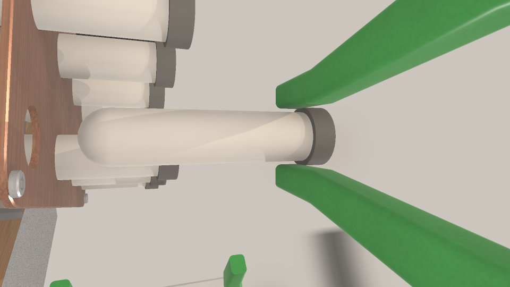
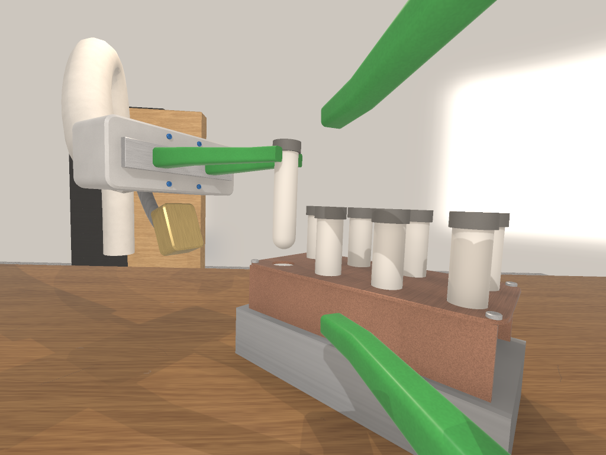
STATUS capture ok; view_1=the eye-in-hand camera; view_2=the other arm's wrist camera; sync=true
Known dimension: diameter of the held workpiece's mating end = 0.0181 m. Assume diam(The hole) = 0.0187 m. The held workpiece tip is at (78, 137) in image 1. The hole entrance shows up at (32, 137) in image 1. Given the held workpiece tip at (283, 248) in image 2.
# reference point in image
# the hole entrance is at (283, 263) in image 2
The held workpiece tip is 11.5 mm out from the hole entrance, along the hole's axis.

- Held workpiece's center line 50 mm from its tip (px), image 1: (239, 136)
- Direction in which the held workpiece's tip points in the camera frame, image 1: [-0.93, 0.01, -0.36]
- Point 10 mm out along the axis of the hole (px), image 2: (283, 250)
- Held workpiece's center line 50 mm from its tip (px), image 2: (285, 184)
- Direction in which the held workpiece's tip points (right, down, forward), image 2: [-0.04, 1.00, 0.07]
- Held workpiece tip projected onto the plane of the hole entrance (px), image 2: (283, 263)
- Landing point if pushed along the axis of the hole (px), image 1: (32, 137)

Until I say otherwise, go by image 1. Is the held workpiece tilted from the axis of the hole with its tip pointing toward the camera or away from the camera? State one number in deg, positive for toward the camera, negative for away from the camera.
0
